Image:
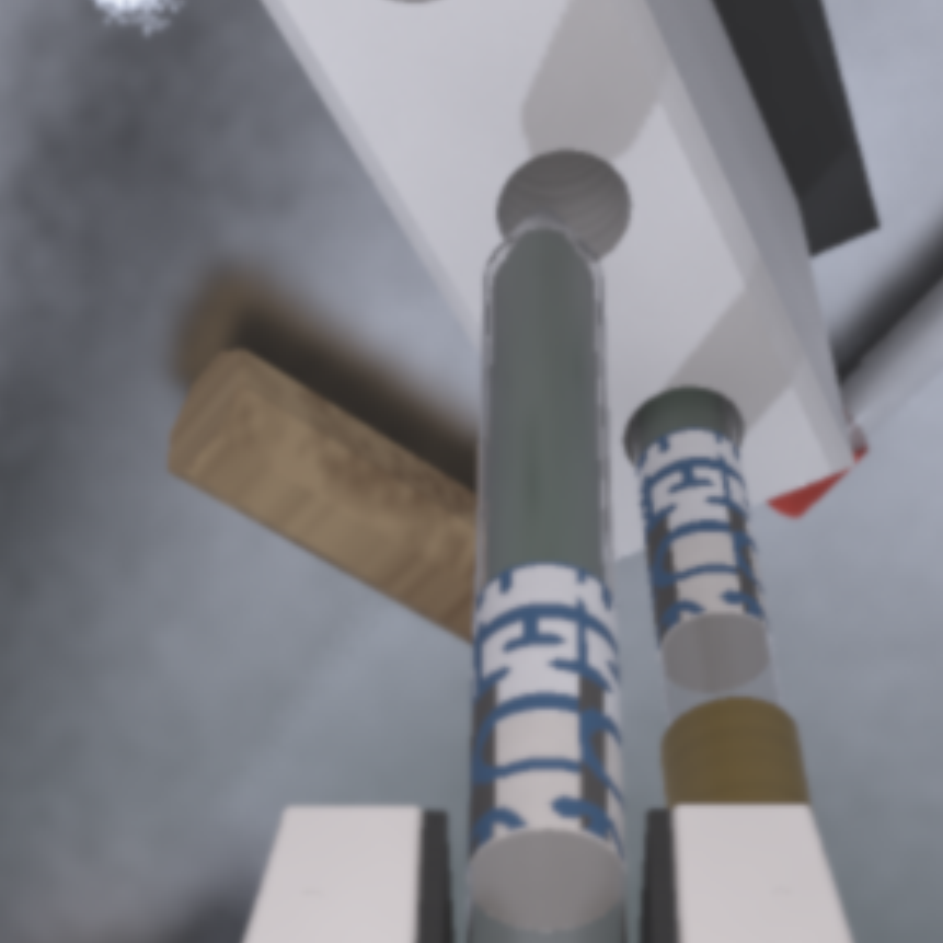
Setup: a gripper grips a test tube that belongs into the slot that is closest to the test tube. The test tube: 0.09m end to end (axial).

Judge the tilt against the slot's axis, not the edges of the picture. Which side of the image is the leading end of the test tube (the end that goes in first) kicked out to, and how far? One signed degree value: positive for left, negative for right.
-3°
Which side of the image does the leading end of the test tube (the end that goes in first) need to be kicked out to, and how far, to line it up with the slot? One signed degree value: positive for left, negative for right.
3°
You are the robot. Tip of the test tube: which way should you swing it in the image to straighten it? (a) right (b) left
b
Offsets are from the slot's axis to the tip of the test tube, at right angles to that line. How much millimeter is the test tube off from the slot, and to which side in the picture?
1.7 mm to the left
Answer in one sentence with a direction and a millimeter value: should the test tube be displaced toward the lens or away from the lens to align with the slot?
It should be displaced 1.6 mm away from the lens.
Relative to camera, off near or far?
Near
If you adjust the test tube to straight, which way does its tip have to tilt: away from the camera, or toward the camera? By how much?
Toward the camera, 2 degrees
